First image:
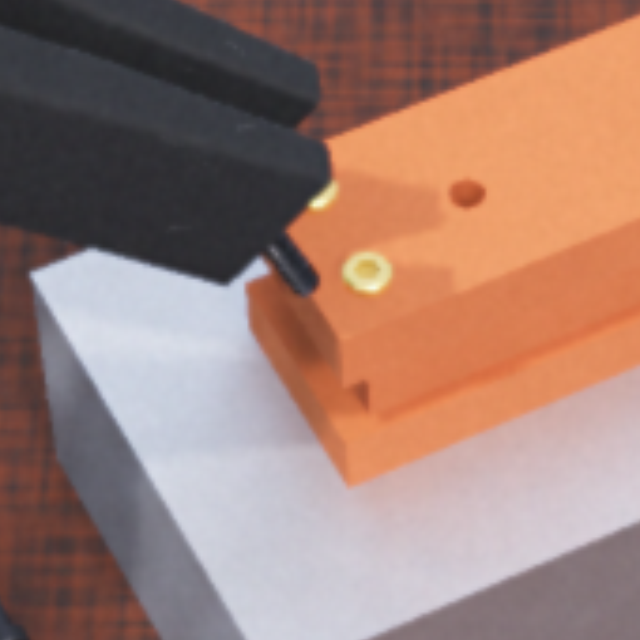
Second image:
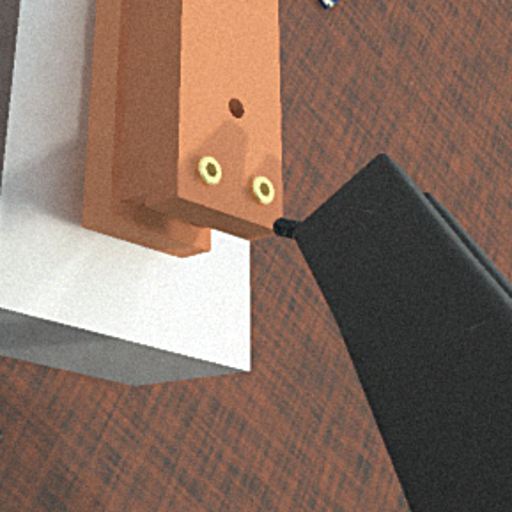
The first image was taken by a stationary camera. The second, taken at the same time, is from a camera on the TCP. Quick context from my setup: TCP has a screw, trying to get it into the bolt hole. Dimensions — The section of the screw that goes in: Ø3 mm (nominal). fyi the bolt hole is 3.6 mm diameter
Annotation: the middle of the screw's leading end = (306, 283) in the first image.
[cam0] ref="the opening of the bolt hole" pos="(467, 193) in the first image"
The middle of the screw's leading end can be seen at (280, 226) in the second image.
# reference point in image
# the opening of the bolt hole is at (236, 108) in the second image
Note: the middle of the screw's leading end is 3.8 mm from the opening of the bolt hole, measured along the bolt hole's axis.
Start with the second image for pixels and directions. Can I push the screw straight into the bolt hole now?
No. Swing the screw's rear end 15° toward the top of the picture and 16° to the far side, pivoting on its tip. Shift the screw 19.8 mm toward the top of the picture and 4.6 mm to the far side. Then slide it straight in.
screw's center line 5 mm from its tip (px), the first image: (285, 255)
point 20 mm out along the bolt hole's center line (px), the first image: (465, 54)
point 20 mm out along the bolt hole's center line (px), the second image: (333, 69)
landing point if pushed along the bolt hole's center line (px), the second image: (261, 231)
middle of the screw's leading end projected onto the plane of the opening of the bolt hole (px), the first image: (308, 309)
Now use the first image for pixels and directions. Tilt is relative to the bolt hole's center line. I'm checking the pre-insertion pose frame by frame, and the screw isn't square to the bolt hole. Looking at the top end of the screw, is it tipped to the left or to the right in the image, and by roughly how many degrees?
To the left, about 21°
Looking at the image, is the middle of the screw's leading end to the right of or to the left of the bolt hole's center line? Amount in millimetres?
15.4 mm left
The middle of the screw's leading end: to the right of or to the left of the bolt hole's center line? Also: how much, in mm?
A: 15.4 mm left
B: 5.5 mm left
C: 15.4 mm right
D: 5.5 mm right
A
